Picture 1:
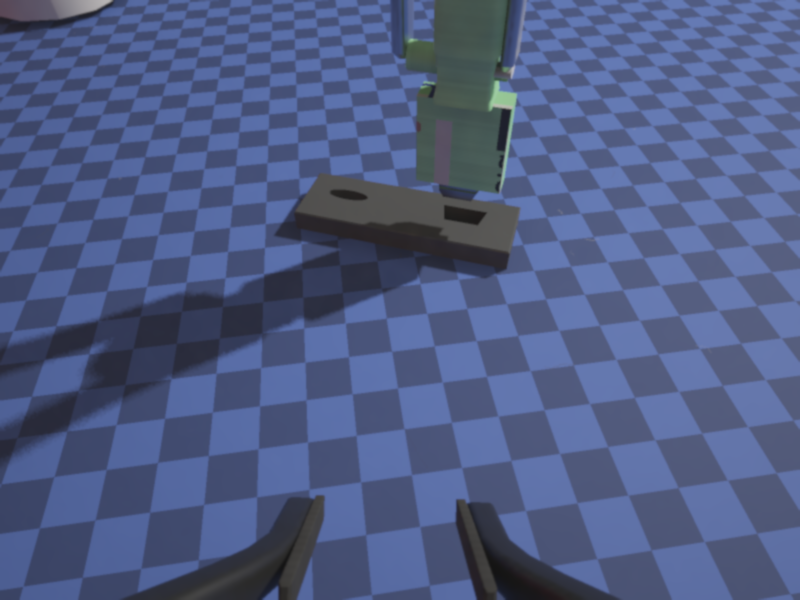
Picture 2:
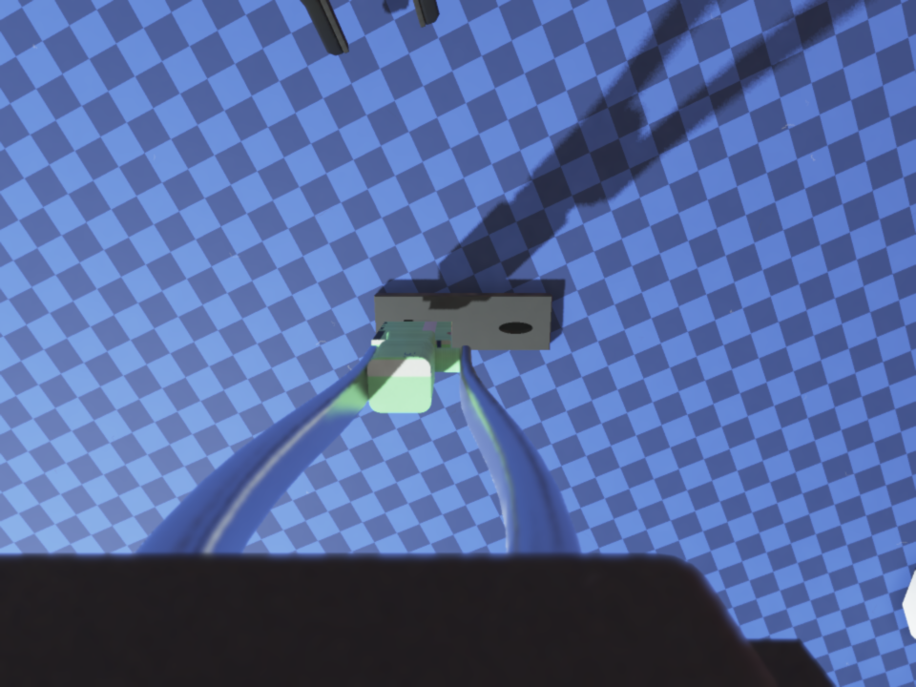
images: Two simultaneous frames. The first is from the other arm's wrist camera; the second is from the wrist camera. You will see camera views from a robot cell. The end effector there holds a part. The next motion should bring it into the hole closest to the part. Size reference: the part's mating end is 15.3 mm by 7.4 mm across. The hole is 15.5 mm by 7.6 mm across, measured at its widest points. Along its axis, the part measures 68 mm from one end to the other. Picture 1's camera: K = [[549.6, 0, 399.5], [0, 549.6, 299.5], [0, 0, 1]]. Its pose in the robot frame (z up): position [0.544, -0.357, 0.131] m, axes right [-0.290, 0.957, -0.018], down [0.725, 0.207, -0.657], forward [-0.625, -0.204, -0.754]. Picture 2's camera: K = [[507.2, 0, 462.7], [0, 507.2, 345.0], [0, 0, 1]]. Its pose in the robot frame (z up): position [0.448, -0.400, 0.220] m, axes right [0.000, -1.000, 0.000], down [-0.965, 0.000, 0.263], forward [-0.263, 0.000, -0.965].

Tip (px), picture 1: (458, 193)
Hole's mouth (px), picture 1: (463, 215)
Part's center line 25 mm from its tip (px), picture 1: (464, 125)
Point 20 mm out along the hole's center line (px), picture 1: (467, 166)
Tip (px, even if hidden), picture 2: (419, 328)
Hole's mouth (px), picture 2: (418, 328)
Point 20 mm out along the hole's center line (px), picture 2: (413, 339)
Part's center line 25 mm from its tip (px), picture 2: (414, 344)
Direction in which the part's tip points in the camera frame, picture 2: [0.00, -0.26, 0.96]
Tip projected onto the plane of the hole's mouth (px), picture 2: (421, 323)
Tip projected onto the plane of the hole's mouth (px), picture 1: (456, 218)
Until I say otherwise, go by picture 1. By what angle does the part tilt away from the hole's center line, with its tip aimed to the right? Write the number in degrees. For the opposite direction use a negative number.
0
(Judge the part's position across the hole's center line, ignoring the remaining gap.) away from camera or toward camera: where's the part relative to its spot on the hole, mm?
toward camera, 1.9 mm
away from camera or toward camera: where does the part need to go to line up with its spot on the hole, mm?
away from camera, 1.9 mm
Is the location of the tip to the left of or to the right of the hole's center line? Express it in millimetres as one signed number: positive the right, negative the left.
-2.0
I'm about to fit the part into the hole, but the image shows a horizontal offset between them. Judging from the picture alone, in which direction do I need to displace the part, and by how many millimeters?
Right, 2.0 mm.
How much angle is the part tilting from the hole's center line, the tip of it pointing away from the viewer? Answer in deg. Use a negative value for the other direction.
0
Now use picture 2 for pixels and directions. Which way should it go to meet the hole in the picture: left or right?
Left
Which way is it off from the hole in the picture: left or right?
Right
